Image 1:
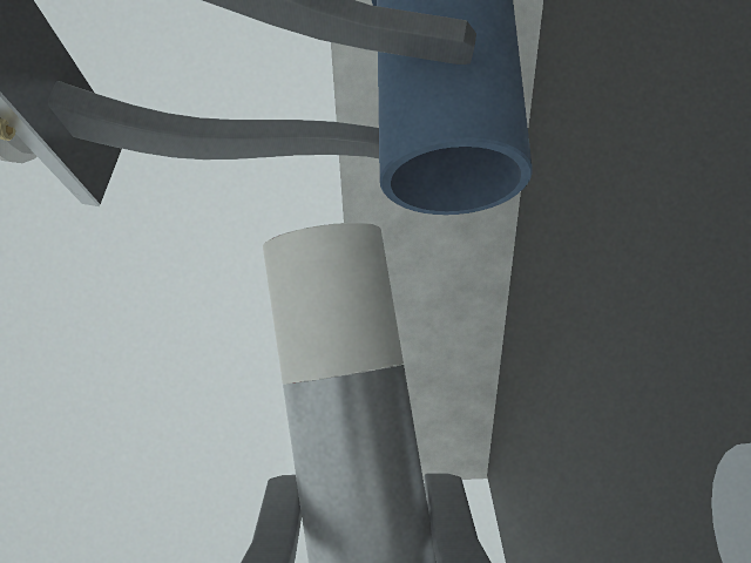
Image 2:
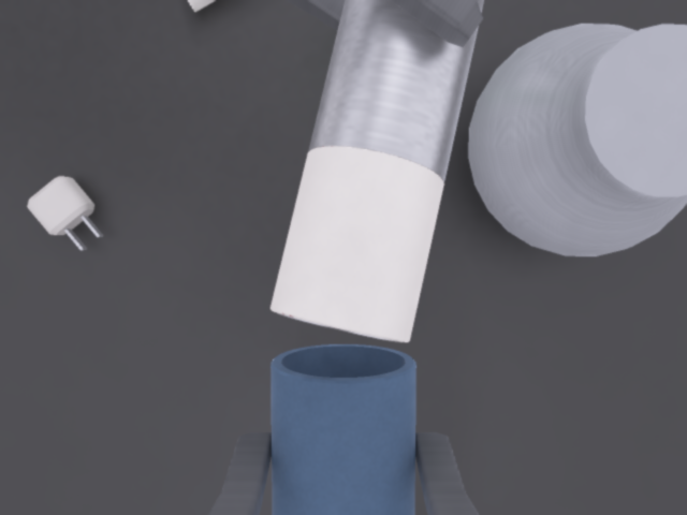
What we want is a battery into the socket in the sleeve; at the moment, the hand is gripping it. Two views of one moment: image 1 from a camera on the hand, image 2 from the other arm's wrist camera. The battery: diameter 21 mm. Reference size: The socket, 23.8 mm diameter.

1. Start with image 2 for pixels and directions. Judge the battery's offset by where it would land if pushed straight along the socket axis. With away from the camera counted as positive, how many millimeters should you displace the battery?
24.2 mm

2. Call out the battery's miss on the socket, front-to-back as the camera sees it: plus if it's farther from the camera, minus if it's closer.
-24.2 mm

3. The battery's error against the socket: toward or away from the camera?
Toward

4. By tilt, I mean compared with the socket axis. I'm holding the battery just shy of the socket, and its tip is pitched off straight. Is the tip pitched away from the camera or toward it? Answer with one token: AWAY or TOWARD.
TOWARD

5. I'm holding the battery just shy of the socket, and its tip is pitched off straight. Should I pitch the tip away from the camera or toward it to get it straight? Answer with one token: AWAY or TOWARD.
AWAY

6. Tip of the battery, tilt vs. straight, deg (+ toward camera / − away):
9.1°

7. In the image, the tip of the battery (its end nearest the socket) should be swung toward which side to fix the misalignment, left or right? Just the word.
right

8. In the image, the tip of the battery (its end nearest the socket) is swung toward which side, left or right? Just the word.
left

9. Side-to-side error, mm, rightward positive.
-0.7 mm

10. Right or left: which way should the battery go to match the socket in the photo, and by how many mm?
Right, 0.7 mm

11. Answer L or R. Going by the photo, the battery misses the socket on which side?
L
